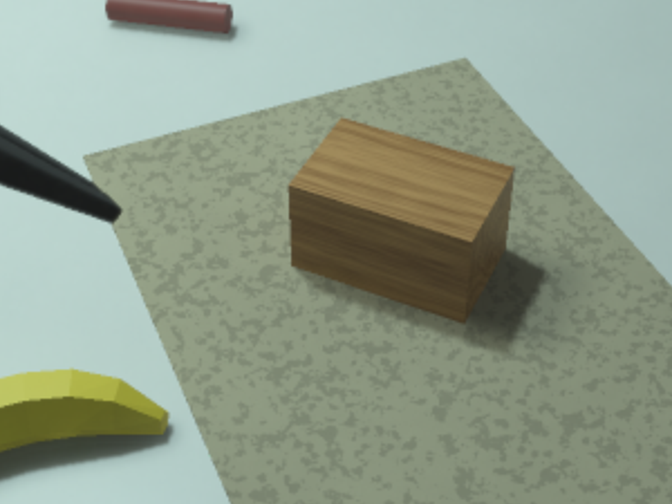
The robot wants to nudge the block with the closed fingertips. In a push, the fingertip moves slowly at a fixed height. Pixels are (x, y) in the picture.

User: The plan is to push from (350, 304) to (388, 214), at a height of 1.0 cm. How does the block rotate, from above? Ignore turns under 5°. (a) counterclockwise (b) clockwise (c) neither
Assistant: b

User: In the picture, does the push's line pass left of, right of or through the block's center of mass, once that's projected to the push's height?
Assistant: Left of it

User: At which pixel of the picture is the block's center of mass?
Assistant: (401, 217)

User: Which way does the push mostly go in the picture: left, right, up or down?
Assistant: up
